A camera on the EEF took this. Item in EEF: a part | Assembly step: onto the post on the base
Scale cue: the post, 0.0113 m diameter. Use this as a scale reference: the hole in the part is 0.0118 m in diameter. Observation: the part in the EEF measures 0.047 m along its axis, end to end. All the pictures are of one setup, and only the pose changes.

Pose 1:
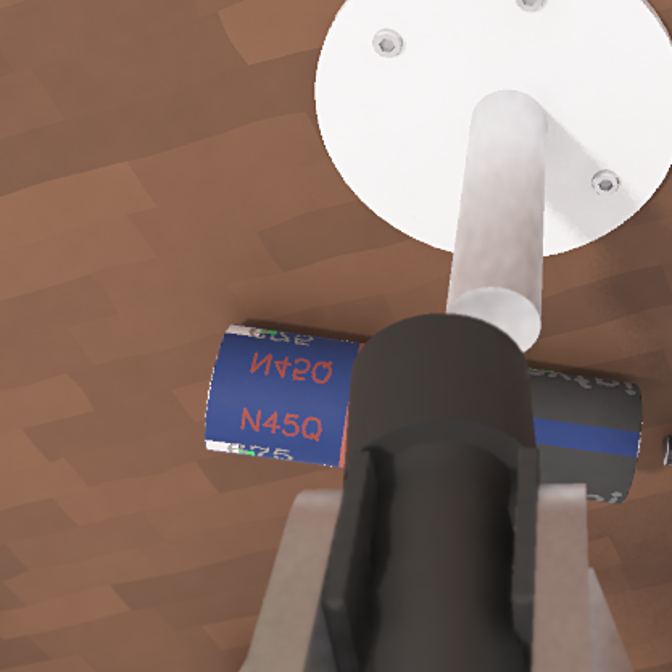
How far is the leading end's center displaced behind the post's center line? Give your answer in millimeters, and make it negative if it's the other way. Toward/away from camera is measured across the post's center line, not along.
-2

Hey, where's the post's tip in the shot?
(492, 324)

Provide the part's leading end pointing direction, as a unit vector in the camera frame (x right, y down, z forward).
[-0.13, -0.61, 0.78]

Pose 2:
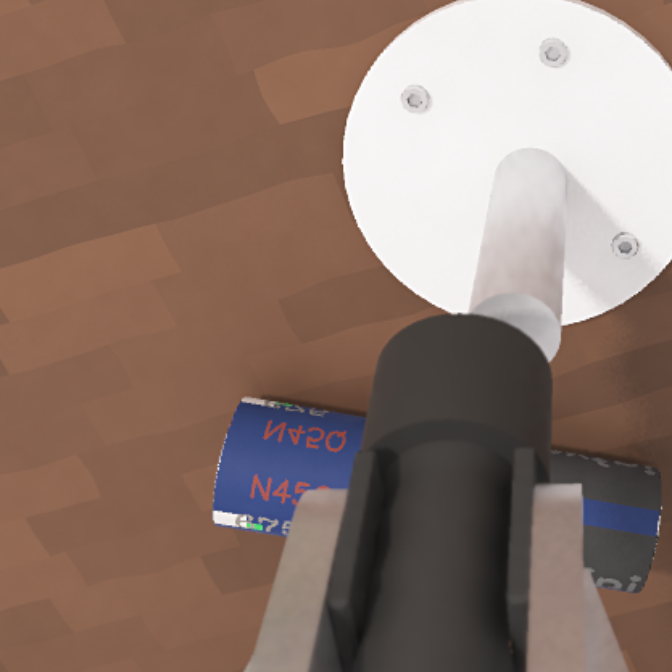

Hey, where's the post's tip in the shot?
(512, 335)

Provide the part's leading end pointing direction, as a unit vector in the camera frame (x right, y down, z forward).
[-0.03, -0.60, 0.80]

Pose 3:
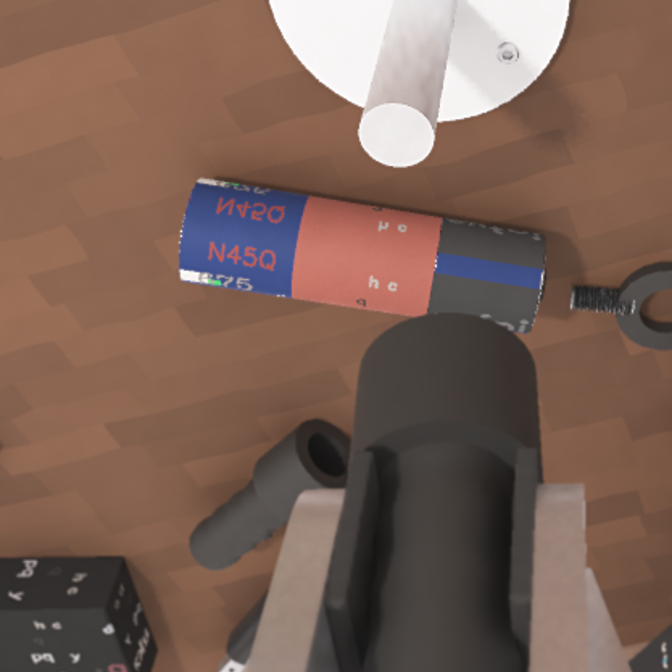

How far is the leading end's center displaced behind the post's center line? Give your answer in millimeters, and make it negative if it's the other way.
-9

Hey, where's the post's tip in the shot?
(396, 135)

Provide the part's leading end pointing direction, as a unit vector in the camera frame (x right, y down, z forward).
[-0.10, -0.61, 0.78]

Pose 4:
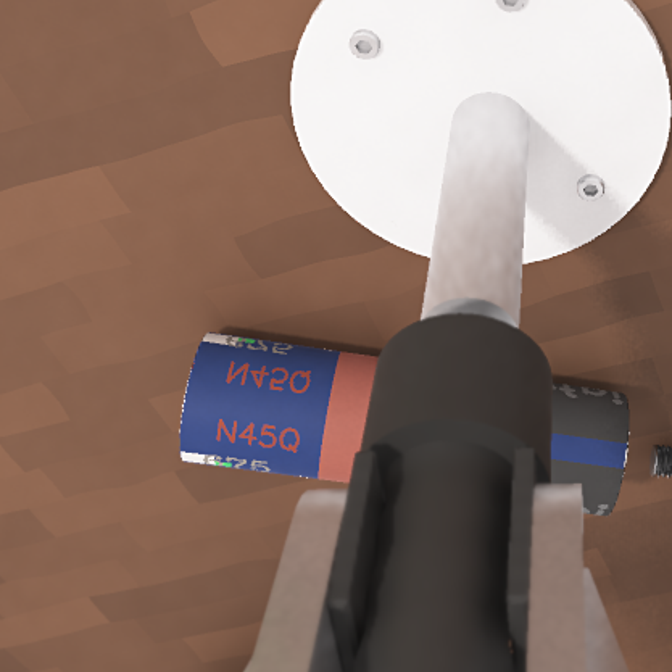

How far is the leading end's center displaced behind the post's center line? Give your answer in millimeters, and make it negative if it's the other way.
0

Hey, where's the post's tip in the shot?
(469, 335)

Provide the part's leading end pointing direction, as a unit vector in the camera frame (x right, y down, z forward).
[-0.03, -0.60, 0.80]

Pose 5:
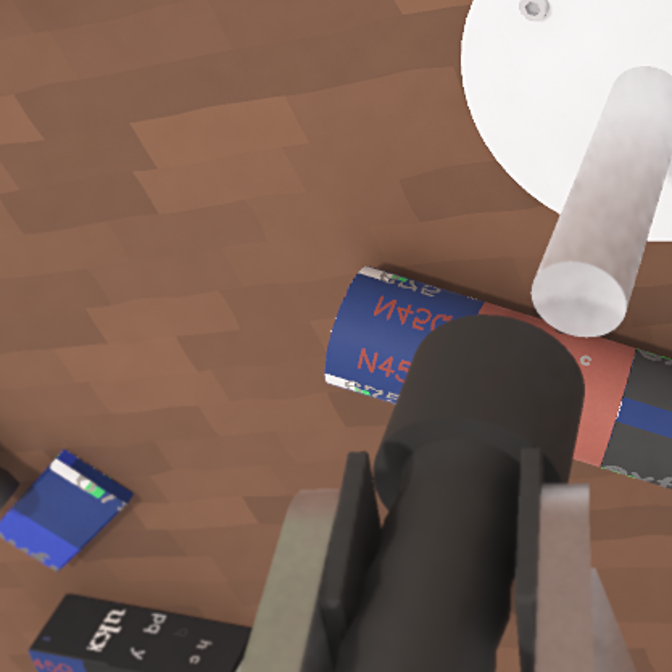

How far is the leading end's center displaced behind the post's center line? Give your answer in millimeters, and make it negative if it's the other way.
+4

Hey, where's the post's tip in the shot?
(578, 300)

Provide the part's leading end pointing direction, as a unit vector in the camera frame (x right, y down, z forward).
[0.11, -0.58, 0.81]

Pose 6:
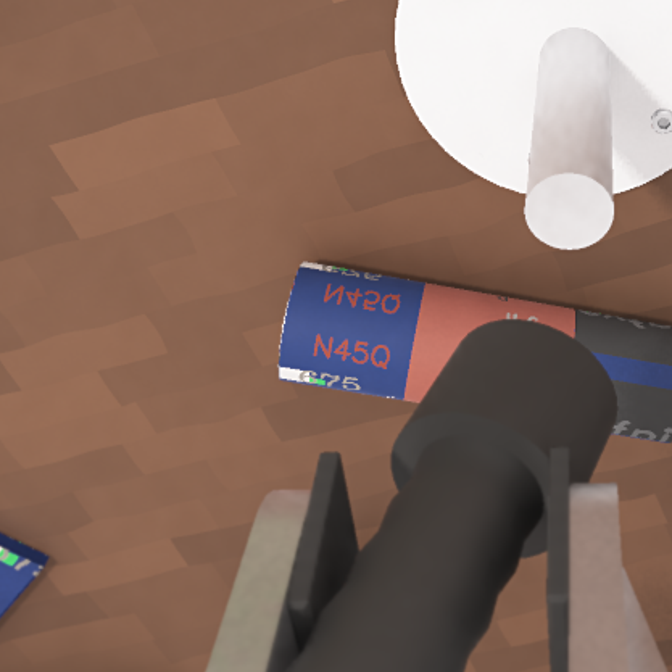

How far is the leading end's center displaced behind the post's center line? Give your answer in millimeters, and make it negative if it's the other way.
+6

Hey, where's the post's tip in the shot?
(569, 212)

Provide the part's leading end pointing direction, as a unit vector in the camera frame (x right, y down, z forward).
[0.28, -0.53, 0.80]

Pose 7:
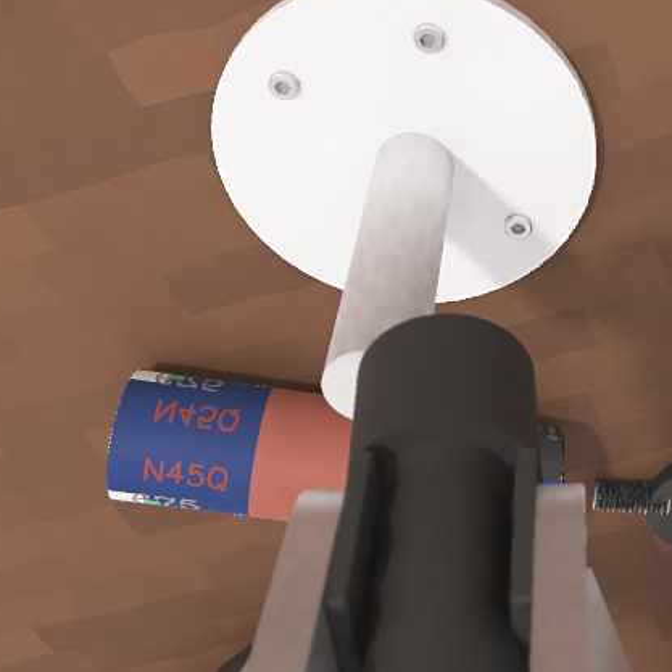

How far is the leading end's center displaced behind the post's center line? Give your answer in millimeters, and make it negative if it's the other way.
-6

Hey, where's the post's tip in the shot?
(372, 388)

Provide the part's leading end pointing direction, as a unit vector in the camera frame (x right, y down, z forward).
[-0.11, -0.60, 0.79]

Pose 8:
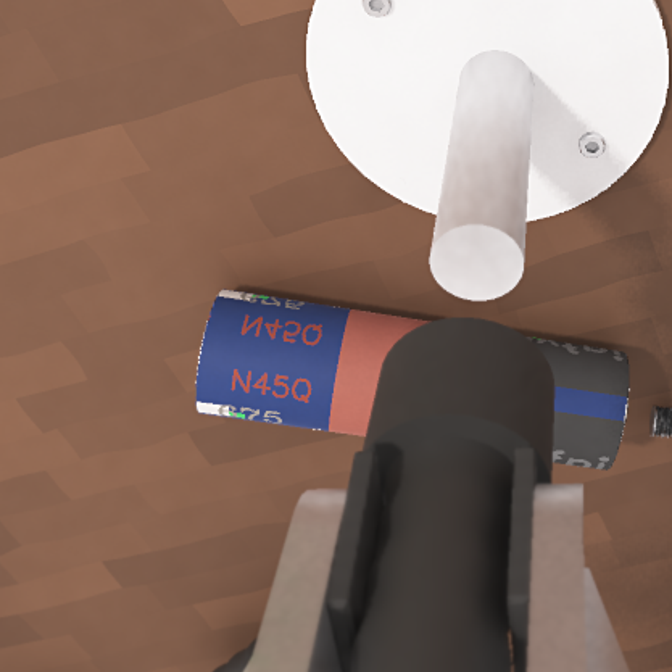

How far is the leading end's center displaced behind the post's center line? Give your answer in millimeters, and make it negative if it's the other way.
+4

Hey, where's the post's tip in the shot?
(476, 263)

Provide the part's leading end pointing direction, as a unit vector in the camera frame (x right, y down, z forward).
[-0.02, -0.55, 0.84]
